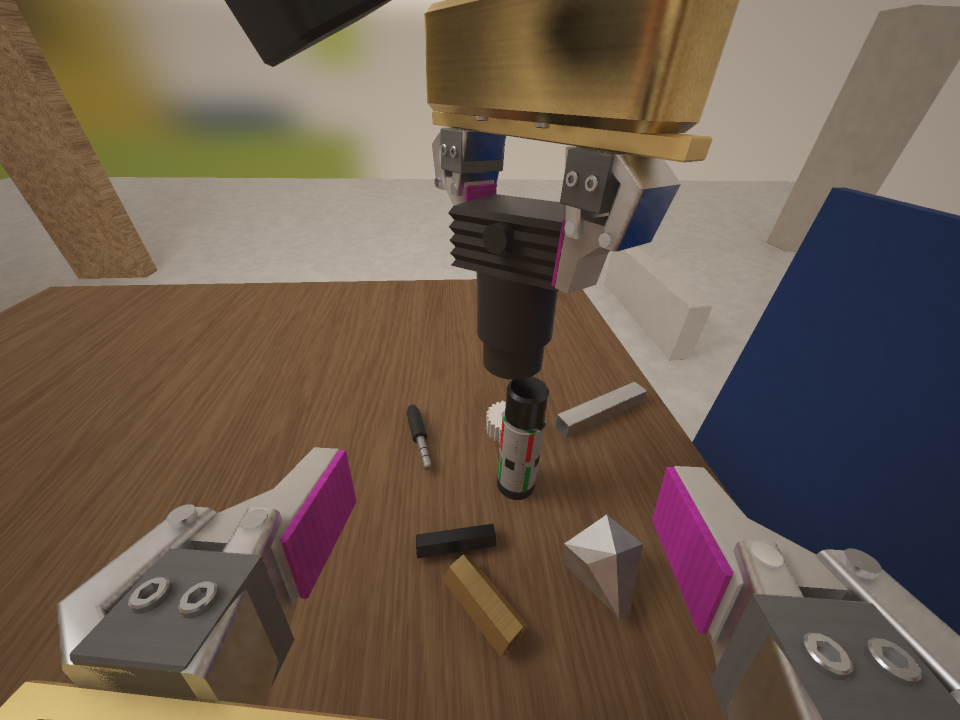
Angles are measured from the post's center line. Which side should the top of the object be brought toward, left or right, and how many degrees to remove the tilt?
Right, 2°

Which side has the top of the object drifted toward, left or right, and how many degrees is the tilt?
Left, 2°

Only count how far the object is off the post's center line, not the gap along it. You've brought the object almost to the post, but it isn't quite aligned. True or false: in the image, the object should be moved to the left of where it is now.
False

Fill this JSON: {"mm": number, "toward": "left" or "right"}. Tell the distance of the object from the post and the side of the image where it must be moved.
{"mm": 10.5, "toward": "right"}

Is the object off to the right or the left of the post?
It's off to the left.

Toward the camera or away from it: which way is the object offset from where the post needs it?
Away

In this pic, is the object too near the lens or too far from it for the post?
Too far

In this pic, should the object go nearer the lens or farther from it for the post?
Nearer
